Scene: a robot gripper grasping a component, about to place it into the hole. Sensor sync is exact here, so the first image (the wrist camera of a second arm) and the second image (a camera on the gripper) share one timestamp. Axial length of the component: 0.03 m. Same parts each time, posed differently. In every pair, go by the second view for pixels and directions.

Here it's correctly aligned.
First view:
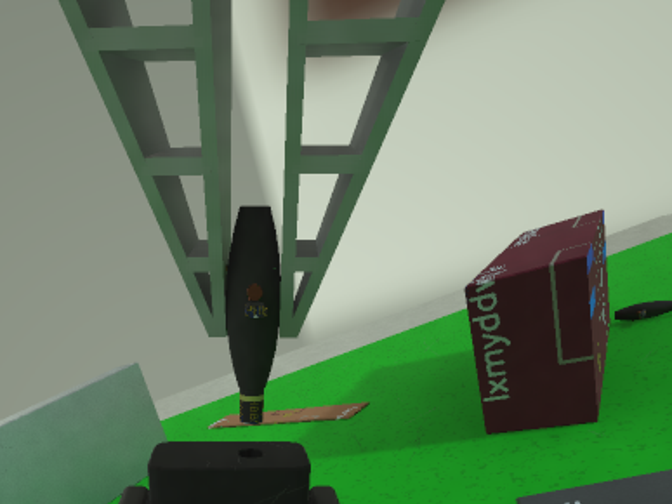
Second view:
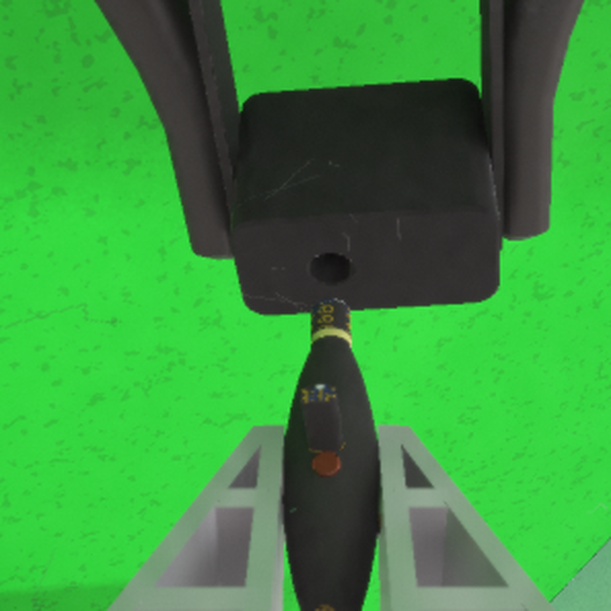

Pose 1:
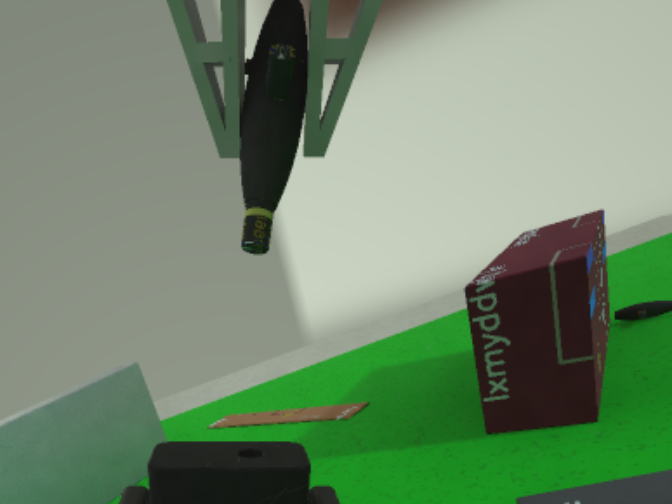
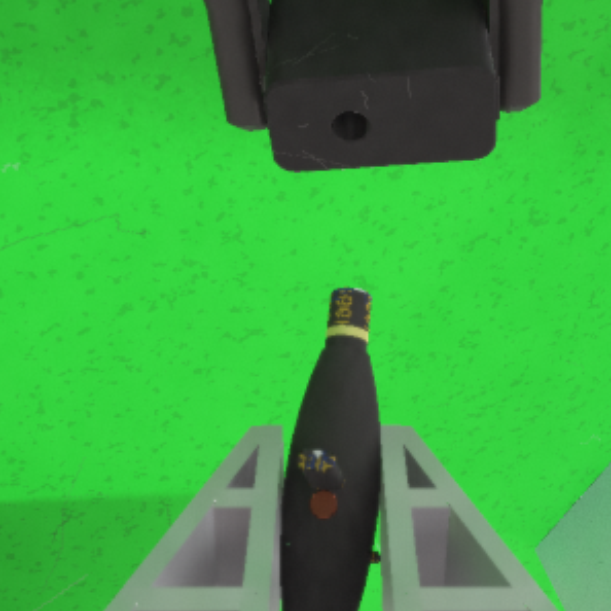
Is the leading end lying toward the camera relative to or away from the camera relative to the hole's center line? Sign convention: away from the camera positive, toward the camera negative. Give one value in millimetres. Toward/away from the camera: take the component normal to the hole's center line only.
-5.6
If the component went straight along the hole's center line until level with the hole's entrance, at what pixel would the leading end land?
(347, 87)

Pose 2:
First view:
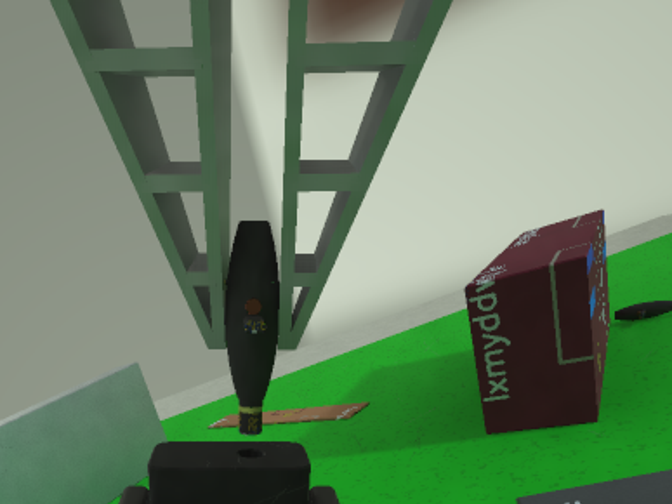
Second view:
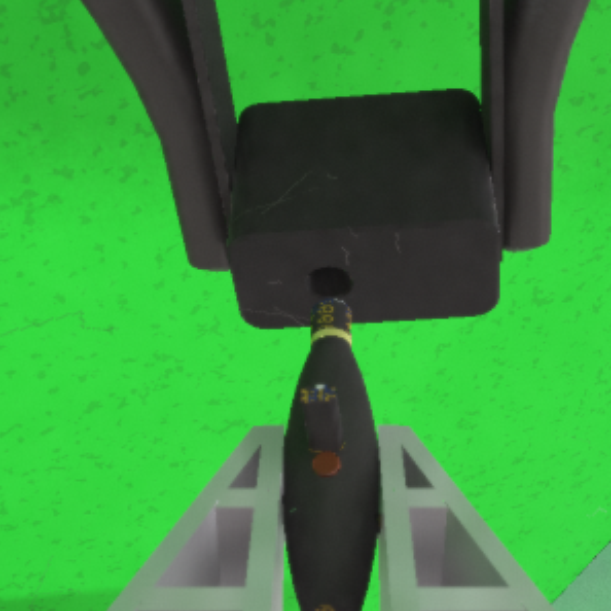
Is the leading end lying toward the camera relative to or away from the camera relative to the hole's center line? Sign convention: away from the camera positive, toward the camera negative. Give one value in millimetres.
0.0
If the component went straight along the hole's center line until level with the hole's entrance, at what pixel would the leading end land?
(330, 283)

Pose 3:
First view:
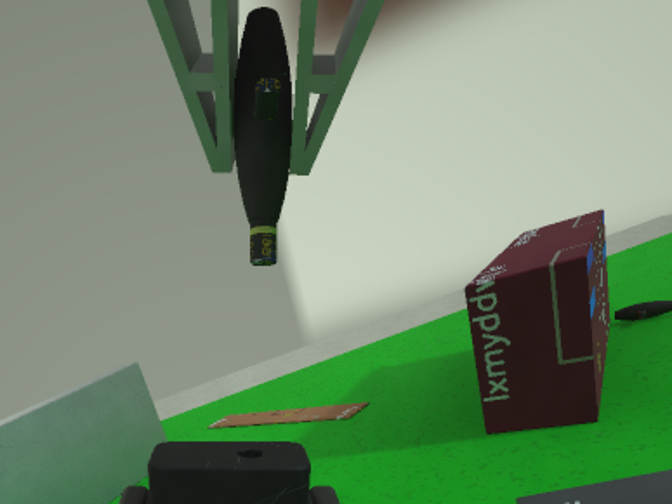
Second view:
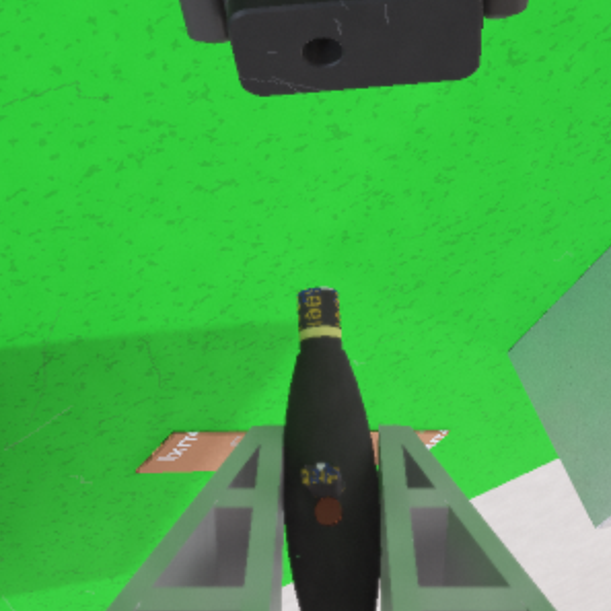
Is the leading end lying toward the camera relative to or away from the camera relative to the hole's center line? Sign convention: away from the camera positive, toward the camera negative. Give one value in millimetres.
0.2
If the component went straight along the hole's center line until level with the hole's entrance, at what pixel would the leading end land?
(309, 54)

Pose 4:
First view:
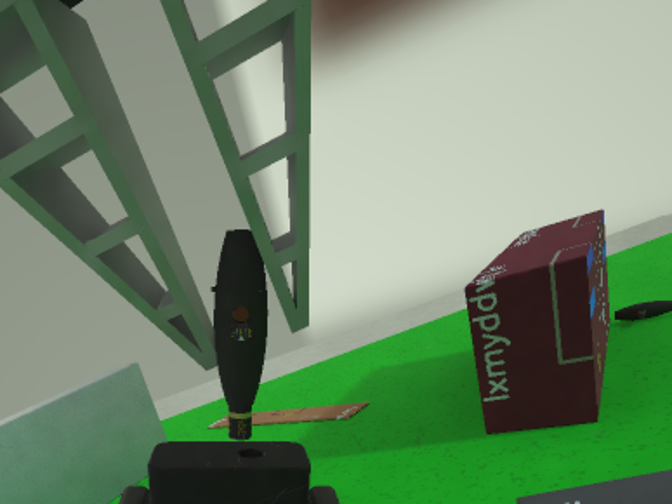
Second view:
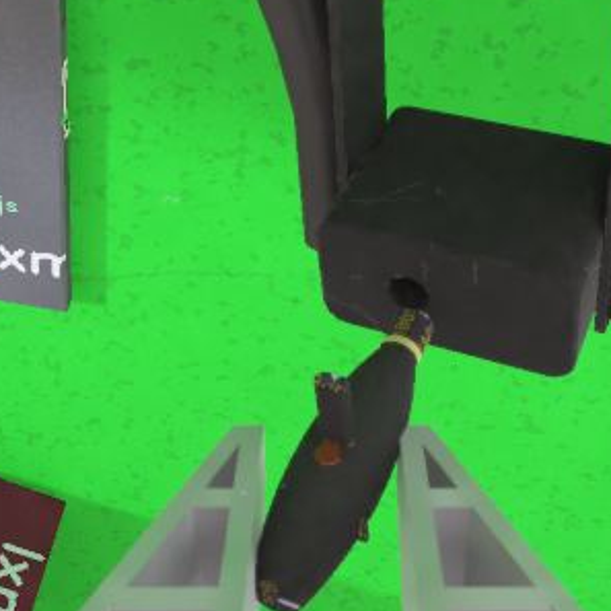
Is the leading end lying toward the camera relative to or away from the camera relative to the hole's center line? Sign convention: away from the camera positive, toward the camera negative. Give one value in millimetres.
0.0
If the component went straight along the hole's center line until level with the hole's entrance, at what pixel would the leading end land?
(424, 304)

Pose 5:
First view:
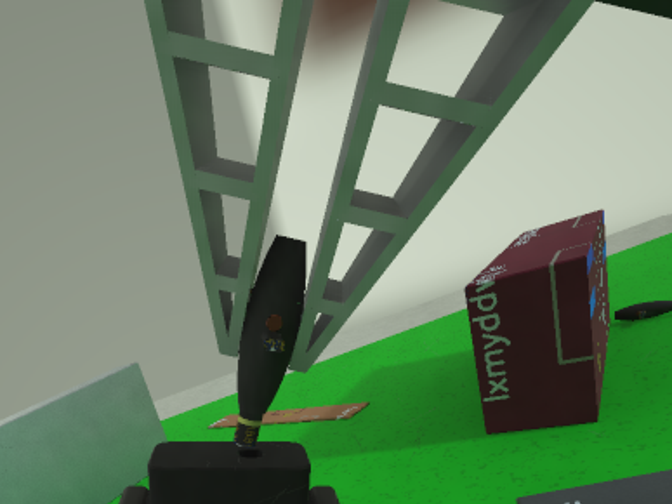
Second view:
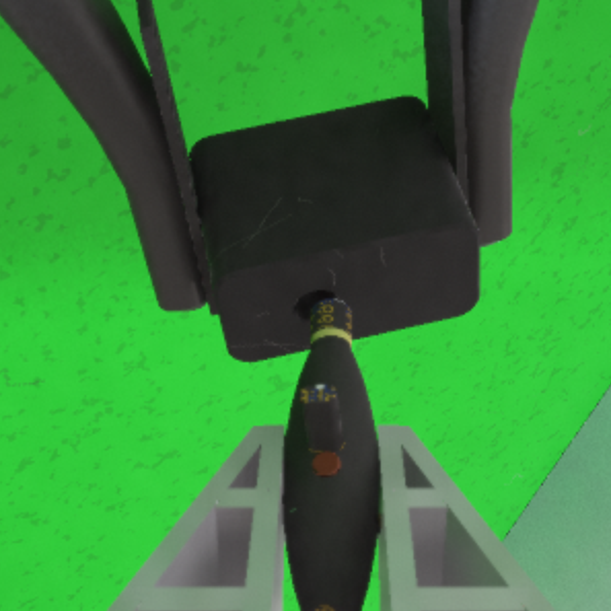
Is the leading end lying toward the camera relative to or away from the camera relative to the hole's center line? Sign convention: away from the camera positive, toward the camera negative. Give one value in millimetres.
-1.3
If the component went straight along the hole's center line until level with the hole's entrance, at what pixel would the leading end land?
(326, 295)
